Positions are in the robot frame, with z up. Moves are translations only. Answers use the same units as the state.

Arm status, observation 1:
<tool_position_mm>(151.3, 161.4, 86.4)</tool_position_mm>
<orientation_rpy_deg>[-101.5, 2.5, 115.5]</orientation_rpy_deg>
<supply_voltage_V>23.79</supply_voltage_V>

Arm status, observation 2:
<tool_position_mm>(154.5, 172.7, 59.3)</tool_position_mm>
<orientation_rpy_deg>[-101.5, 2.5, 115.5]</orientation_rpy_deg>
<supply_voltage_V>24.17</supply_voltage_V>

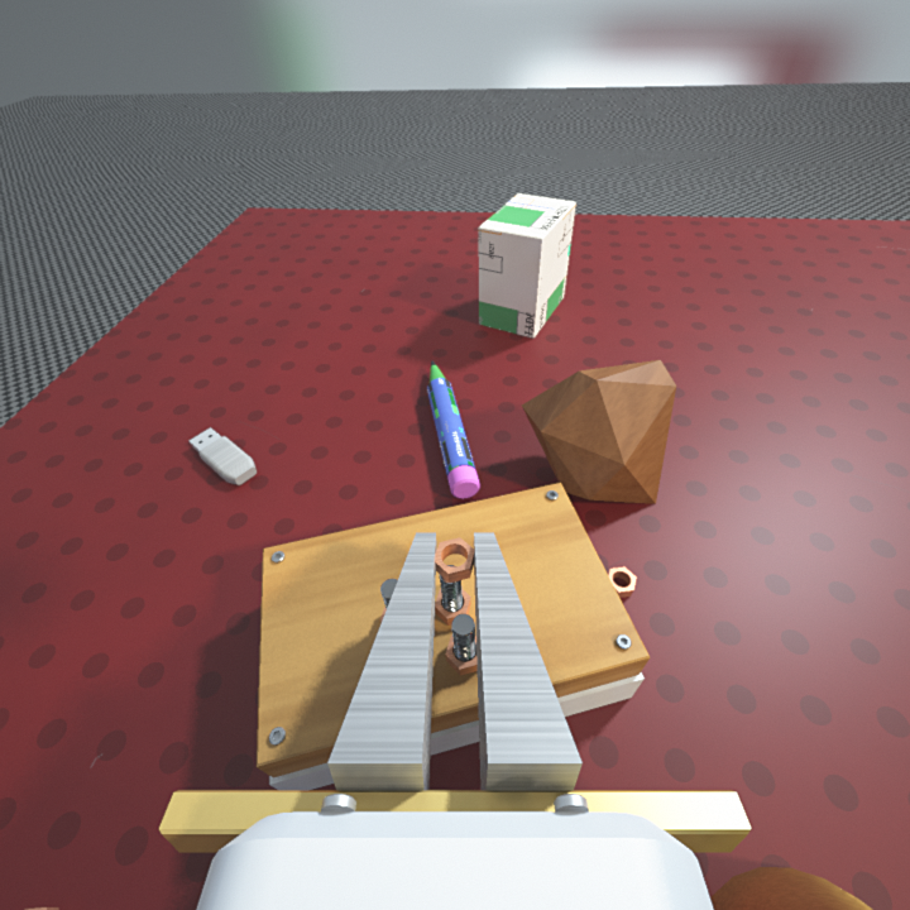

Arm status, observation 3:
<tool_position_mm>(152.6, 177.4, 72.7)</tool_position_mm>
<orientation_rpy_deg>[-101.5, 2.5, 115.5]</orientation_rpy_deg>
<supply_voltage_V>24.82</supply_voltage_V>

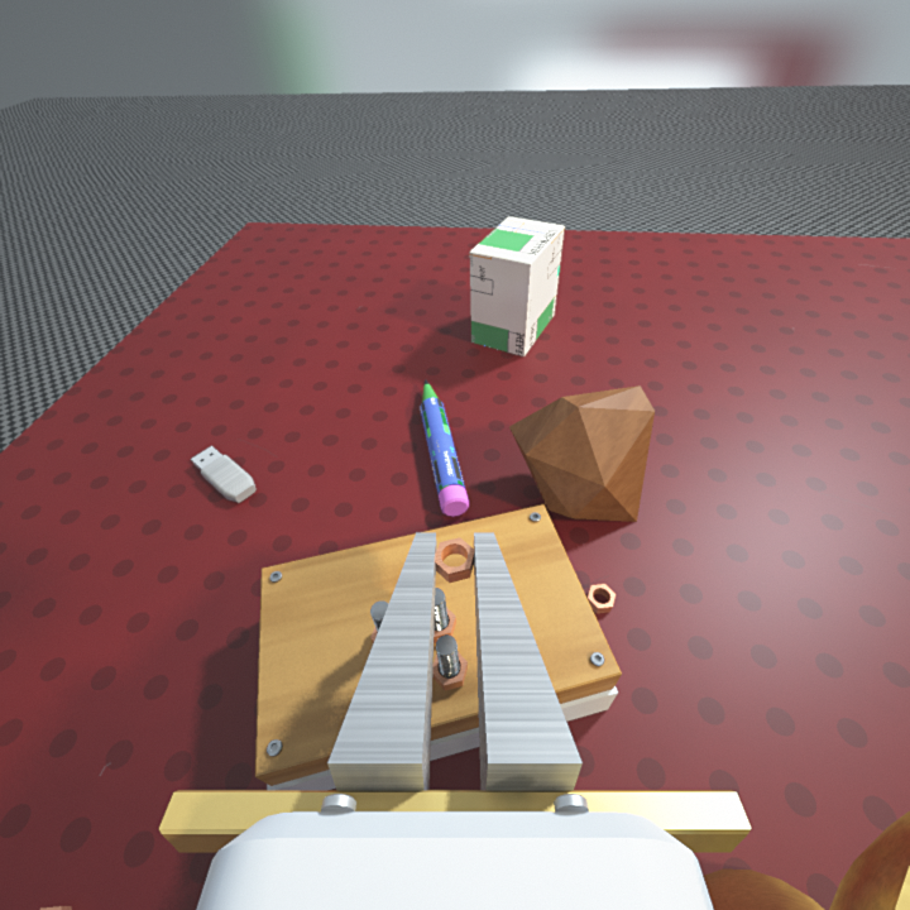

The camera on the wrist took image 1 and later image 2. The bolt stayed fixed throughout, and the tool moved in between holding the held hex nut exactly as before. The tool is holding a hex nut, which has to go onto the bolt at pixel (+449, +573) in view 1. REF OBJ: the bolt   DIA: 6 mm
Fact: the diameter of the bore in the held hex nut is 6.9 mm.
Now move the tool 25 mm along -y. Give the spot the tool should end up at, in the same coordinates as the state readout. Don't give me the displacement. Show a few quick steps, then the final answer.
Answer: Now at (152.6, 177.4, 72.7)
Move by (0.0, -25.0, 0.0)
x: 152.6 + 0.0 = 152.6
y: 177.4 - 25.0 = 152.4
z: 72.7 + 0.0 = 72.7
So: (152.6, 152.4, 72.7)

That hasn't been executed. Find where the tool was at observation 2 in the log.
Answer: (154.5, 172.7, 59.3)
